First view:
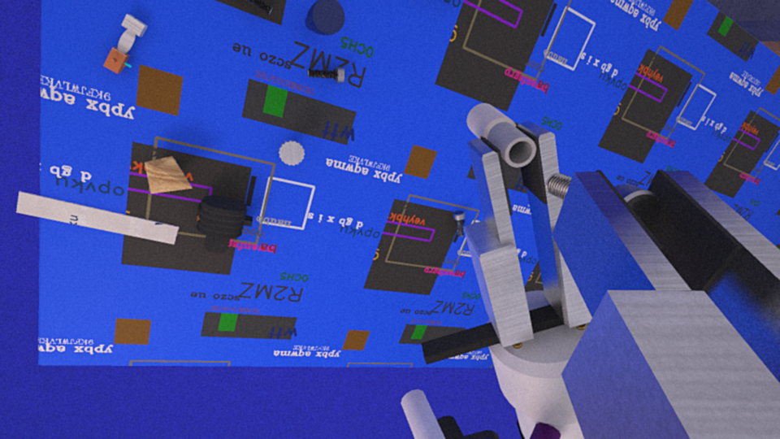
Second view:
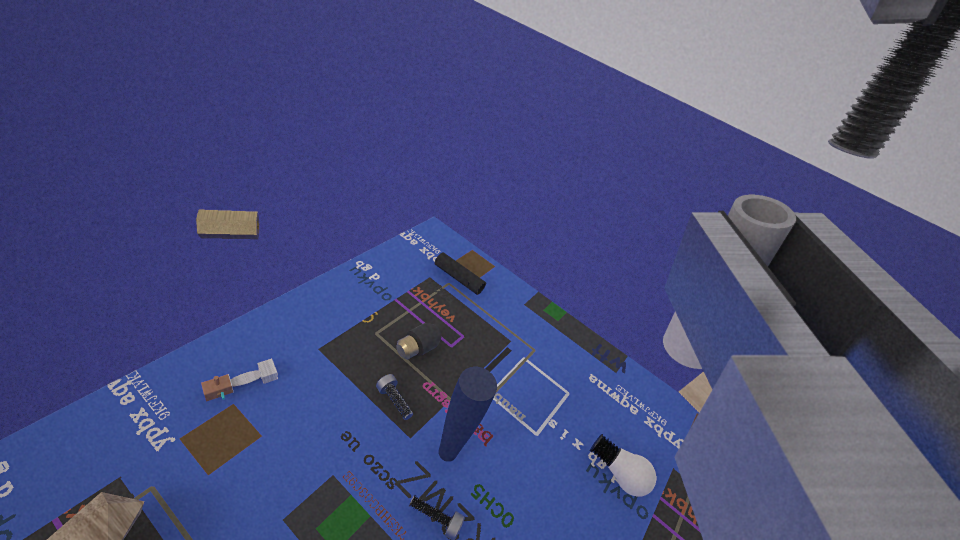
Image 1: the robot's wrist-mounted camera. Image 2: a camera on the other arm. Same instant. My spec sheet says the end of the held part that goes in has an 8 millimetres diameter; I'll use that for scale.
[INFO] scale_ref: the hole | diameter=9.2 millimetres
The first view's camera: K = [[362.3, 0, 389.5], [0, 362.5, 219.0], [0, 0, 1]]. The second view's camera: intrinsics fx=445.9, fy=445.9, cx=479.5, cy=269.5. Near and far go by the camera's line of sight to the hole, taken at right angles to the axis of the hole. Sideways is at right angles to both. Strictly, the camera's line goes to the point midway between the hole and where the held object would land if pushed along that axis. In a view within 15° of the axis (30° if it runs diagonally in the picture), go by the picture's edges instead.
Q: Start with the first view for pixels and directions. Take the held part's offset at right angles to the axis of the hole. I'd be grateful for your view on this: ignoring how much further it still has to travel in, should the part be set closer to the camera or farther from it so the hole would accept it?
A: closer
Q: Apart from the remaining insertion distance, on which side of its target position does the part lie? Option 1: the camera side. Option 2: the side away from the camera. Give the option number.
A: 2
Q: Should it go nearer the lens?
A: Yes
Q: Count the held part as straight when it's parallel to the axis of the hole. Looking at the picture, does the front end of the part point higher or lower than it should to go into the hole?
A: lower
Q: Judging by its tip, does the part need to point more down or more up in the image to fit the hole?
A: up
